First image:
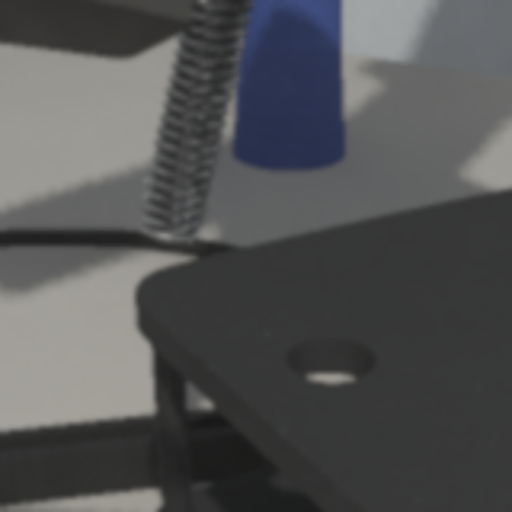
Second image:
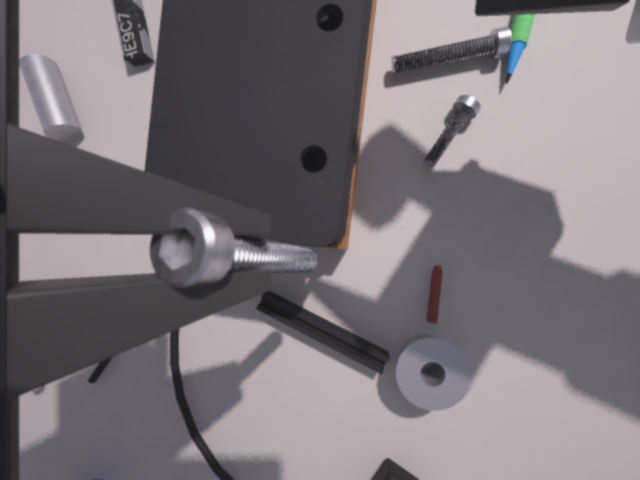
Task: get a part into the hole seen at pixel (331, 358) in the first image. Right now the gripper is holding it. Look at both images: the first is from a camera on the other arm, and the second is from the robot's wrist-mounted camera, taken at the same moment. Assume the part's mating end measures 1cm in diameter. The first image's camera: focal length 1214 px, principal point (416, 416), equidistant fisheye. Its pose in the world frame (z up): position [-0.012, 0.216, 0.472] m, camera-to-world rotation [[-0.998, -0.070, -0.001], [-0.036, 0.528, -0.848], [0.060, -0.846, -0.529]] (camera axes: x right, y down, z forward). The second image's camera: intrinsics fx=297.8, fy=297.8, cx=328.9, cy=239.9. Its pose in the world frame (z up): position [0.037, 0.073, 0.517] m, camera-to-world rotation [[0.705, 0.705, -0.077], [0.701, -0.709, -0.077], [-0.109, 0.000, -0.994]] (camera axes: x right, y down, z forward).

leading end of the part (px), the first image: (168, 229)
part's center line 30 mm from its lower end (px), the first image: (211, 38)
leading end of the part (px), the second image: (306, 260)
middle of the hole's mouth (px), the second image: (313, 158)
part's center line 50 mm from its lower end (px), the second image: (229, 252)
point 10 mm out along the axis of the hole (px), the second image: (309, 151)
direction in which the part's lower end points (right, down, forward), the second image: [0.30, 0.10, 0.95]
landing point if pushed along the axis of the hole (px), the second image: (307, 260)
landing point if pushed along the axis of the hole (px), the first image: (169, 245)

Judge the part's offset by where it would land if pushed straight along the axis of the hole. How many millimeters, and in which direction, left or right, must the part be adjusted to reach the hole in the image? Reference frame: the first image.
22.1 mm, right

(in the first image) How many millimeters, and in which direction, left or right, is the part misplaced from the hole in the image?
22.1 mm, left

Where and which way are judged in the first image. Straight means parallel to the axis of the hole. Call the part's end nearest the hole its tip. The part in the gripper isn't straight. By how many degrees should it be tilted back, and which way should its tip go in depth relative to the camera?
2°, tip away from the camera

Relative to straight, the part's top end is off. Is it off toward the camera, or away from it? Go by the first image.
away

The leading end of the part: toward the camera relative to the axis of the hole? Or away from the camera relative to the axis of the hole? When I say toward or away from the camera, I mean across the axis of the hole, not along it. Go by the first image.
away

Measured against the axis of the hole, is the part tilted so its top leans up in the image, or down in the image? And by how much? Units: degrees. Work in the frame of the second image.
up, 6°

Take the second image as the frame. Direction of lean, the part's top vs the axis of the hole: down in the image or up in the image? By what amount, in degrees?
up, 6°
